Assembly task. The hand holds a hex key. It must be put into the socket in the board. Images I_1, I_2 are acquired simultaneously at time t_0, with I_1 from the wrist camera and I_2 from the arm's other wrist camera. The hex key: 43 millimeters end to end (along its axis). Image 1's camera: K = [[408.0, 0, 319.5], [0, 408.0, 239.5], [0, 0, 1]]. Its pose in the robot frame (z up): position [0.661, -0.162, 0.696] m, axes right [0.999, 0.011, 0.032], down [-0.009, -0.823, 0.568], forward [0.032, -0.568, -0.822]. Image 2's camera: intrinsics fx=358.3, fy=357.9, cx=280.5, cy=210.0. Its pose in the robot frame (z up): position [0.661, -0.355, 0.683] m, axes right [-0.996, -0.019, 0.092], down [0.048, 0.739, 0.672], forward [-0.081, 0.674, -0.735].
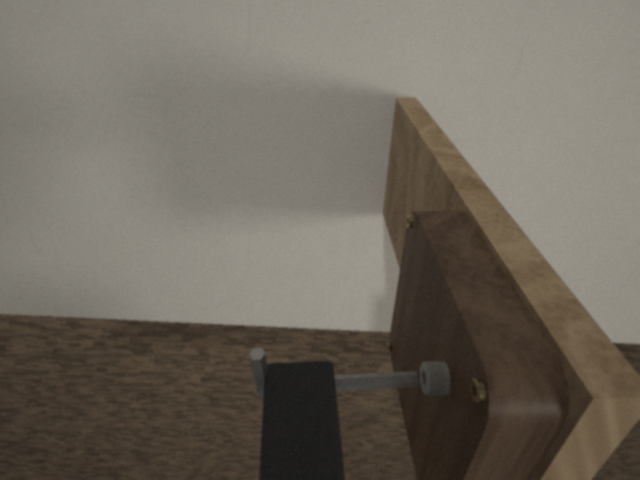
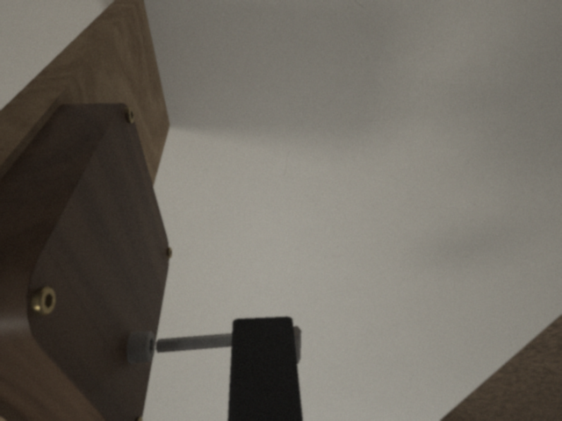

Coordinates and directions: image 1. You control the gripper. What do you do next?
Turn the hex key 3.9 degrees counterclockwise, as seen from its rear end. Then guide it straight in.
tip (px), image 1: [417, 378]
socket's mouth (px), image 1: [423, 378]
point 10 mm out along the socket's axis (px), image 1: [386, 379]
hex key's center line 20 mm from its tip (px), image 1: [342, 382]
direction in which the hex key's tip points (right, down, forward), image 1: [1.00, -0.04, 0.02]
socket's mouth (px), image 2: [151, 346]
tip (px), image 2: [157, 345]
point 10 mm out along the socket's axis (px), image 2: [186, 343]
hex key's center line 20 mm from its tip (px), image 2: [225, 340]
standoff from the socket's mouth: 1.6 mm
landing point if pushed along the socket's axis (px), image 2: [151, 346]
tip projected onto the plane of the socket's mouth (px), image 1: [423, 378]
